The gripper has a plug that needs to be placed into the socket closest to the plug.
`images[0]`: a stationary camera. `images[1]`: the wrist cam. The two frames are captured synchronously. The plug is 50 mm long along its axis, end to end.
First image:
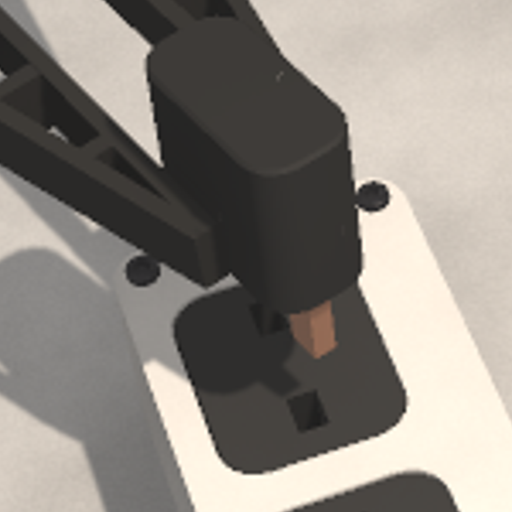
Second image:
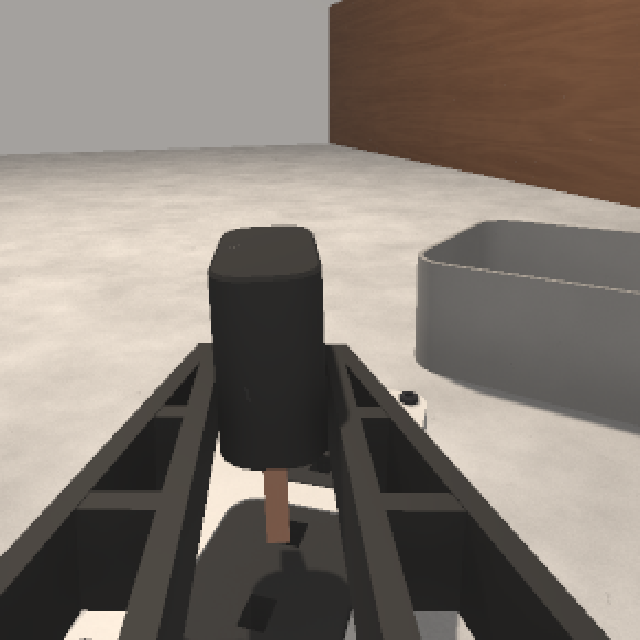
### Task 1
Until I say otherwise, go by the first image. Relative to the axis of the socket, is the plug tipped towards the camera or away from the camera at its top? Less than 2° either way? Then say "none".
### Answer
none
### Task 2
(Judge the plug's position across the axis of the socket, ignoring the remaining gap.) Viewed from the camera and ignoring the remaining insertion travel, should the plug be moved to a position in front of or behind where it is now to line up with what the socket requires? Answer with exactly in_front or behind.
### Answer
behind
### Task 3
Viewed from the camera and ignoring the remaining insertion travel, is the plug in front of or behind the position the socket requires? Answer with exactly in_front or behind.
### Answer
in_front
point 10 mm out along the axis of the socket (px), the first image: (281, 325)
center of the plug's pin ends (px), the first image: (275, 305)
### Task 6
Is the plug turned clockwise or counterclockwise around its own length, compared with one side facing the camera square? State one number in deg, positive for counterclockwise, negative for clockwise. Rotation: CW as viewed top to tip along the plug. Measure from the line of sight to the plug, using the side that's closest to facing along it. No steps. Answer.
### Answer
29
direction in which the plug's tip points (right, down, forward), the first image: [0.04, 0.76, 0.65]
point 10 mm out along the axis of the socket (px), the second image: (275, 525)
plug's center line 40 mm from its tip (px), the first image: (250, 134)
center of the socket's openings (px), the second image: (276, 569)
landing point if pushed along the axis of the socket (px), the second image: (279, 566)
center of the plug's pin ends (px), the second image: (278, 493)
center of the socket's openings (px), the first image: (288, 363)
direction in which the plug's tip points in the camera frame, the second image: [0.05, 0.98, 0.19]
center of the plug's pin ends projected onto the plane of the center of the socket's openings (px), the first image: (286, 368)
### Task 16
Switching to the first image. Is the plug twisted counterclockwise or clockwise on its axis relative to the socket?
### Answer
counterclockwise
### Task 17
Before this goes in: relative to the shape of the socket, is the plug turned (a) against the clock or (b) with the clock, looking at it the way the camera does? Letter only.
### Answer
a
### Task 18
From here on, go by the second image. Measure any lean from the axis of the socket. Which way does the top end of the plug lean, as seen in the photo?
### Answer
Left
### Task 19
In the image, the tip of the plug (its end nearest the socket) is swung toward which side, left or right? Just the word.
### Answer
right
